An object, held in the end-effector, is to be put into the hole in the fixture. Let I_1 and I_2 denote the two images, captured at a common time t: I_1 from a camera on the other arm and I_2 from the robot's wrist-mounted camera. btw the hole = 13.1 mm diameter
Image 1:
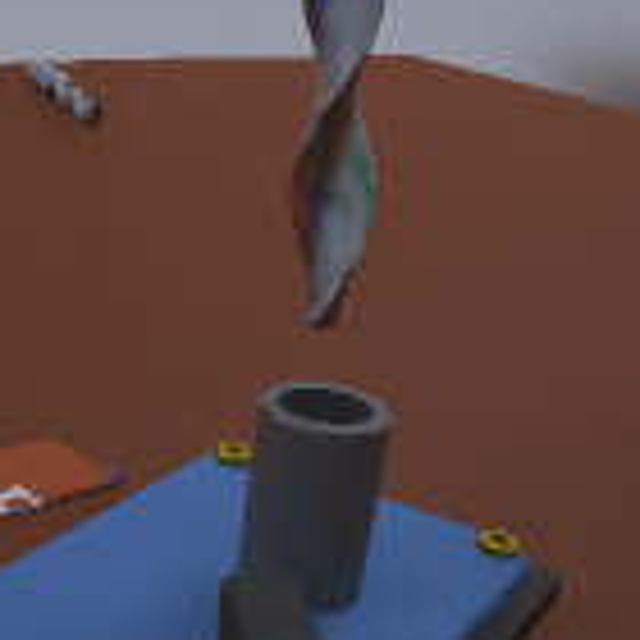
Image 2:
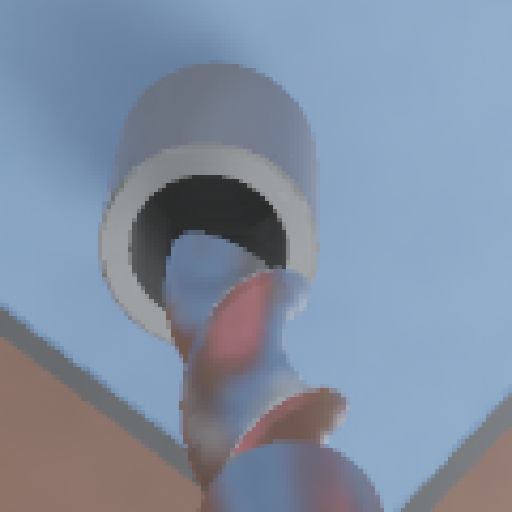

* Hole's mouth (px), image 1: [326, 405]
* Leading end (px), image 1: [324, 321]
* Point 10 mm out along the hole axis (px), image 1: [337, 335]
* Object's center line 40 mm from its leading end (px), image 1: [342, 18]
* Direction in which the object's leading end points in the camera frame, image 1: [-0.03, 0.95, 0.30]
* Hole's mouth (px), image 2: [208, 249]
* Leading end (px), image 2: [233, 278]
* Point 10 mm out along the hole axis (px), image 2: [204, 289]
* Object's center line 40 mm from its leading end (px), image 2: [272, 448]
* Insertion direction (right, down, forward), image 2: [-0.11, -0.36, 0.93]
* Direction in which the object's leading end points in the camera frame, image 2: [-0.19, -0.31, 0.93]
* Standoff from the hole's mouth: 11 mm
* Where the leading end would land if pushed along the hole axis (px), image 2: [236, 234]
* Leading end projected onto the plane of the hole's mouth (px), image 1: [312, 398]

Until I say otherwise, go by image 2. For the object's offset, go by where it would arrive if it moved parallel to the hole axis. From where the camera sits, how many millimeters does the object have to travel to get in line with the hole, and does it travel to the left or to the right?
2 mm, to the left

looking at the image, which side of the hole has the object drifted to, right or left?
right

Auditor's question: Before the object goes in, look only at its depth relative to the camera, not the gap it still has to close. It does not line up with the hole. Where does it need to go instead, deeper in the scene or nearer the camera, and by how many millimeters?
Deeper in the scene, 2 mm

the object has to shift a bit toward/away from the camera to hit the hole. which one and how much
away, 2 mm

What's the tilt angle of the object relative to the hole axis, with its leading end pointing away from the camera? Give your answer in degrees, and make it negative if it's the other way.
+3

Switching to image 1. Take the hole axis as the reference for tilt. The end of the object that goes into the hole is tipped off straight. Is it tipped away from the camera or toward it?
toward
